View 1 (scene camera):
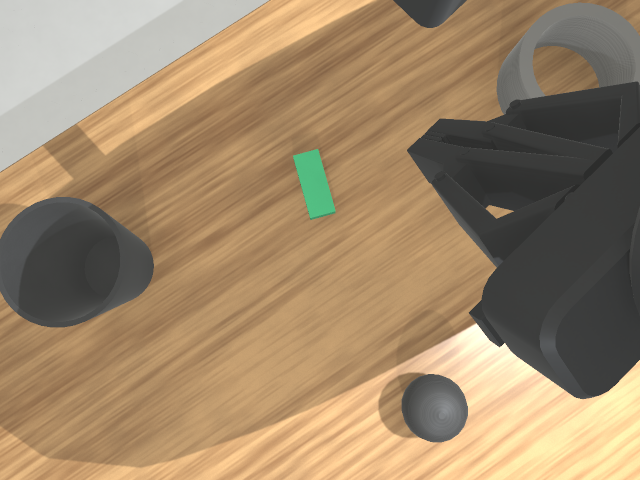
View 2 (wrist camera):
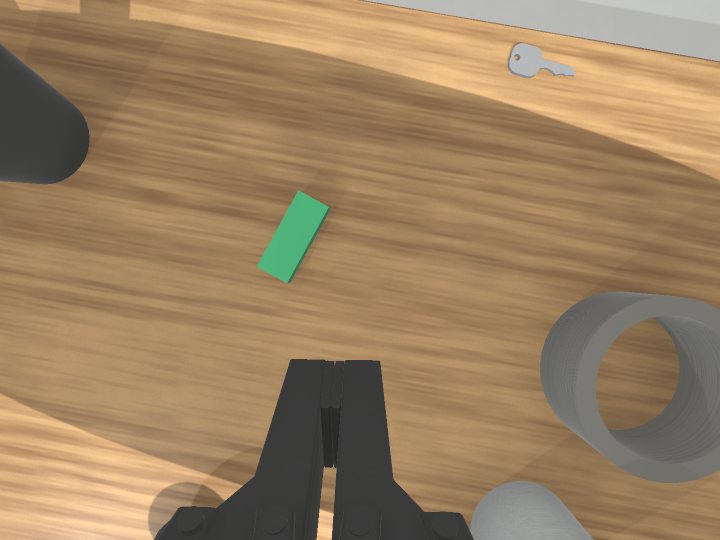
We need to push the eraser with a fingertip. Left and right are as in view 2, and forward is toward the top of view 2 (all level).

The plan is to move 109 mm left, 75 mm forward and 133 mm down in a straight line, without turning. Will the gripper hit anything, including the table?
No.
